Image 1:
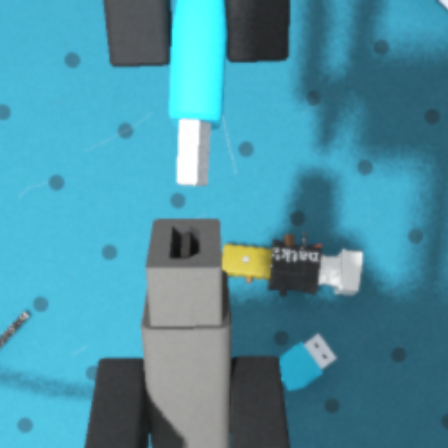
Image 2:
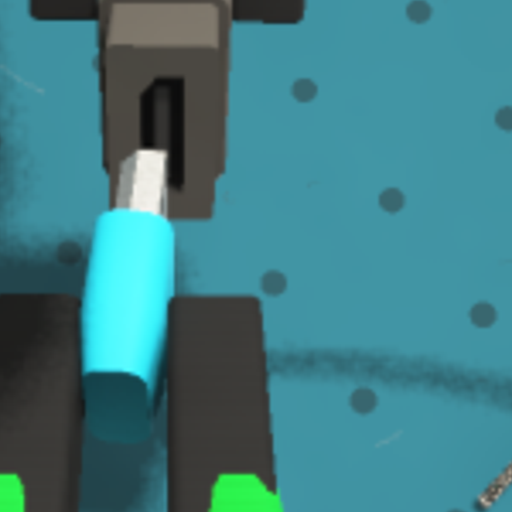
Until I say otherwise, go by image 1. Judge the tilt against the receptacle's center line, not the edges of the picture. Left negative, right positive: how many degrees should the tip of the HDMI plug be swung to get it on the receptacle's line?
5°
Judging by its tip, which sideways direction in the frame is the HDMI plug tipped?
Left
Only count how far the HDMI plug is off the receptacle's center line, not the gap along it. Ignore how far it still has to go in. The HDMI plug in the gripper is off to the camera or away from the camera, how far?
Away from the camera, 2 mm.
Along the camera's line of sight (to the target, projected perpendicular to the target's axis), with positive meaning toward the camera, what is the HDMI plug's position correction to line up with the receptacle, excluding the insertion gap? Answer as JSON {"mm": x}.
{"mm": 2}
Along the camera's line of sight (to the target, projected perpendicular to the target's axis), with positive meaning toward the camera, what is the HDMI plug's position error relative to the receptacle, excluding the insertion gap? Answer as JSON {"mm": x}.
{"mm": -2}
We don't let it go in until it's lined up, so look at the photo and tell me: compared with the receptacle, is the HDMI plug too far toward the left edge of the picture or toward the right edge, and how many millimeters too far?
Toward the right edge, 2 mm
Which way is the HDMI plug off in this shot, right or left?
It's off to the right.
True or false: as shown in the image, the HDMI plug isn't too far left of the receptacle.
True
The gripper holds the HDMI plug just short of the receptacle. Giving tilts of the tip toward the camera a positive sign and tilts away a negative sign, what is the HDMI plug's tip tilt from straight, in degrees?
+17°
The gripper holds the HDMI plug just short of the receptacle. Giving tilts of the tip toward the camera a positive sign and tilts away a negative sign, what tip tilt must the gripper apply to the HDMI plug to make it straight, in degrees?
-17°
